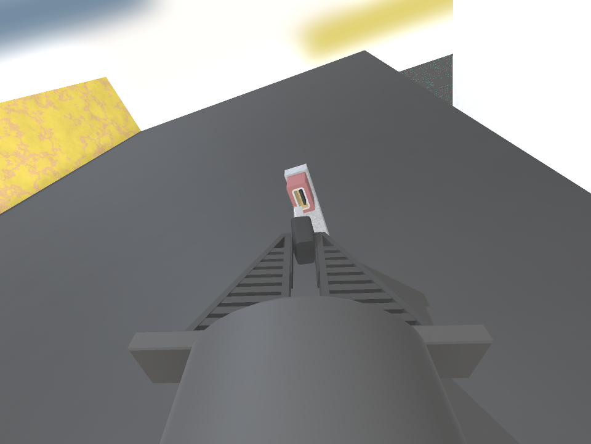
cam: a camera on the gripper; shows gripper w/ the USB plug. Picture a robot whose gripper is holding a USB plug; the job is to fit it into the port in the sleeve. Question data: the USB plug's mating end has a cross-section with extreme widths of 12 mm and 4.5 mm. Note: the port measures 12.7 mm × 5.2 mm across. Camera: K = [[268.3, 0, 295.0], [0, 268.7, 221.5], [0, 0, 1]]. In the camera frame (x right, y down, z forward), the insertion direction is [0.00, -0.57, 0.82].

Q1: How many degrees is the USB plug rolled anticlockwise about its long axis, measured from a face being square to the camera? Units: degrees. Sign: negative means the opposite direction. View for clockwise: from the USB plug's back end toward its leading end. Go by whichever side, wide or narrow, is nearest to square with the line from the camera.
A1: -7
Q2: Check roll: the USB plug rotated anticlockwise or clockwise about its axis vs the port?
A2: Clockwise
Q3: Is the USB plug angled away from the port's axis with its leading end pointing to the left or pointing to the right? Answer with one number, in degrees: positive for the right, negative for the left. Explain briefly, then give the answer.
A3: Leading end at [298, 215]
20 mm back along its center line: [303, 239]
If it were straight, that would be at [298, 237]
The difference has a component of 4.9 px to the right
At about 2.05 px/mm, that's 4.9 / 2.05 = 2.4 mm
Its back end leans asin(2.4 / 20) = 7° that way, so its leading end points to the left
Answer: -7
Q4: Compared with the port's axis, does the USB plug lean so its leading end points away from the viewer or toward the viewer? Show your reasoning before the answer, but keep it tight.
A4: If it were straight, the USB plug would be seen about 33° from end-on
It's seen about 38° from end-on
Its back end leans 38 - 33 = 5° away from the viewer, so its leading end points toward the viewer
Answer: Toward
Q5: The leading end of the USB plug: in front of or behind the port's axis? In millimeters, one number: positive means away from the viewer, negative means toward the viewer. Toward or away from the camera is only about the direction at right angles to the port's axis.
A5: +3.0
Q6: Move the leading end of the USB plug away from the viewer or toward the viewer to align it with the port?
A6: Toward
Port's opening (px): [301, 199]
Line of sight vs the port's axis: 30°
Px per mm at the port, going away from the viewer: 1.5
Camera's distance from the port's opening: 15.6 cm
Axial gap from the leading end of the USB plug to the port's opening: 11.8 mm
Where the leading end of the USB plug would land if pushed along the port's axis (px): [297, 203]
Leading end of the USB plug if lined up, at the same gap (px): [301, 210]
